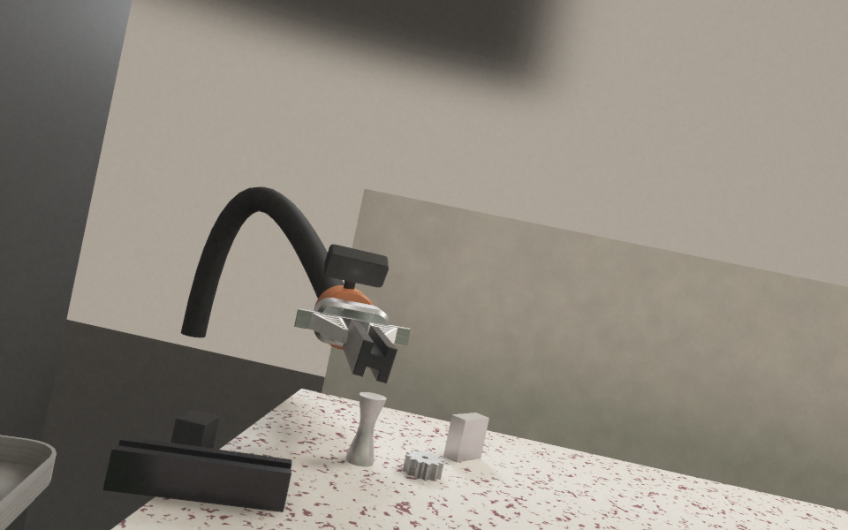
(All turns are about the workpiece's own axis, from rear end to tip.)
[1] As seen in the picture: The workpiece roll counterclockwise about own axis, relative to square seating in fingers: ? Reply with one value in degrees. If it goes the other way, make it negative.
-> -6
